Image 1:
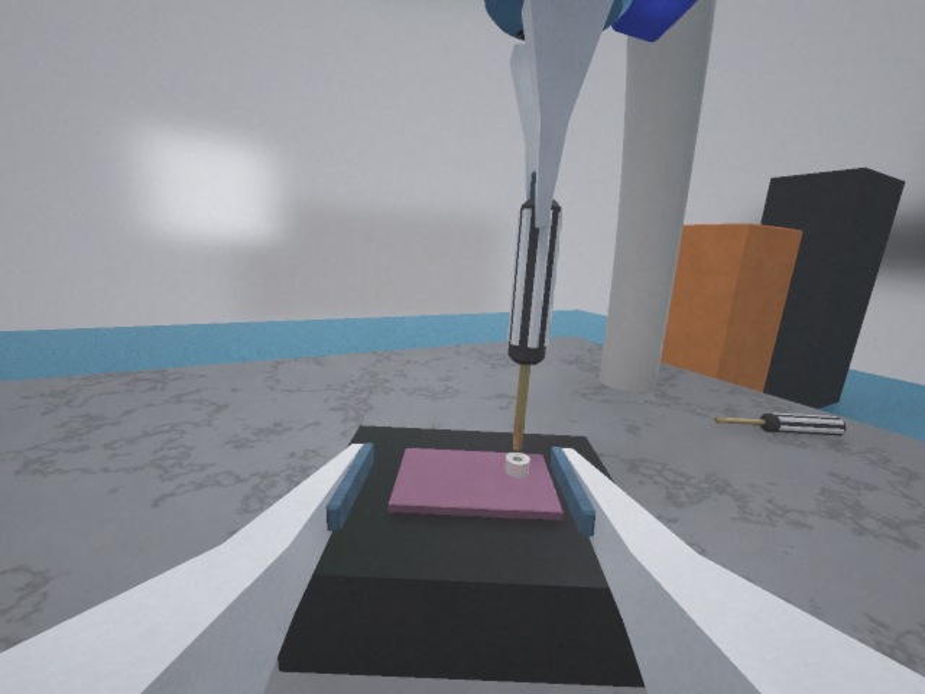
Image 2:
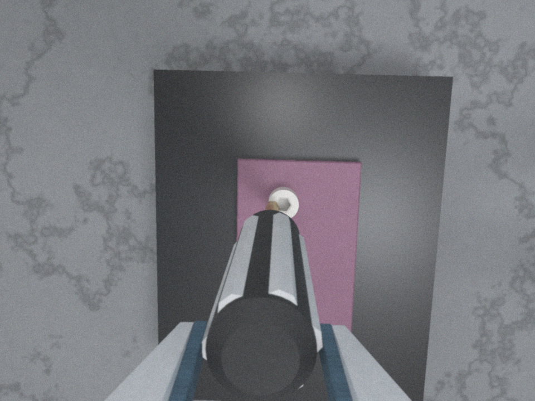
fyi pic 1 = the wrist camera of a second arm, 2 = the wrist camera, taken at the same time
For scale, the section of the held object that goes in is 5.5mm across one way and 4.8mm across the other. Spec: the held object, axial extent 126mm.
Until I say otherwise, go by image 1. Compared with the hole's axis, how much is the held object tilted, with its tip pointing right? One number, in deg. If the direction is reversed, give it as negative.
0

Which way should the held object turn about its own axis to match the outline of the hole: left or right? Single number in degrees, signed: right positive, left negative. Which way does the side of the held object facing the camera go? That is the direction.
0

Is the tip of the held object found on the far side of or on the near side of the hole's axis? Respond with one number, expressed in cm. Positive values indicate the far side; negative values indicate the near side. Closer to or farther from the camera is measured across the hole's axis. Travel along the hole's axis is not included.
0.4

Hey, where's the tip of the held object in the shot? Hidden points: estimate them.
(517, 448)

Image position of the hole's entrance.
(517, 458)

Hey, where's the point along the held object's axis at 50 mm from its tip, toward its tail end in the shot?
(525, 358)

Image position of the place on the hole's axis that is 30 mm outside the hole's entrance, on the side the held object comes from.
(522, 405)

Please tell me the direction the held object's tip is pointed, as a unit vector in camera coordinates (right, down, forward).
[-0.06, 0.97, 0.25]

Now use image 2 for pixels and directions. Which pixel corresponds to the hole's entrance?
(283, 205)

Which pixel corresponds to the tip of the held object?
(272, 206)

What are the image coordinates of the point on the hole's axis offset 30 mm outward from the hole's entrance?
(283, 221)

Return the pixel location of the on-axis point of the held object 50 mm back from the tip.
(270, 238)

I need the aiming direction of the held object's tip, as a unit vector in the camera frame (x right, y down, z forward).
[0.02, -0.18, 0.98]

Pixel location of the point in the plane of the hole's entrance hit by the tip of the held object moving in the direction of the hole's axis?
(272, 205)

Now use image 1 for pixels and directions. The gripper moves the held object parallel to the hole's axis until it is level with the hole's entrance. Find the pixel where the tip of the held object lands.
(516, 453)
